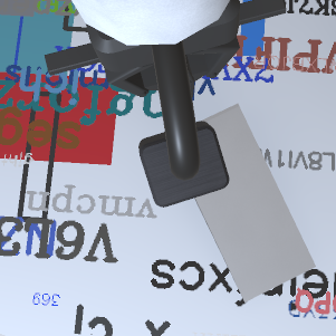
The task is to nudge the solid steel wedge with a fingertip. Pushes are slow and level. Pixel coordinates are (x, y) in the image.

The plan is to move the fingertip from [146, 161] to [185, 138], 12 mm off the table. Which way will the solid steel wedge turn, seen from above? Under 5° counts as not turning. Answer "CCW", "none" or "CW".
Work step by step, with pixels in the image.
In the image, it goes mostly right.
The center of mass is at [230, 182].
The push's line passes above the center of mass.
Pushing right, above the center of mass, turns it clockwise.
Answer: CW
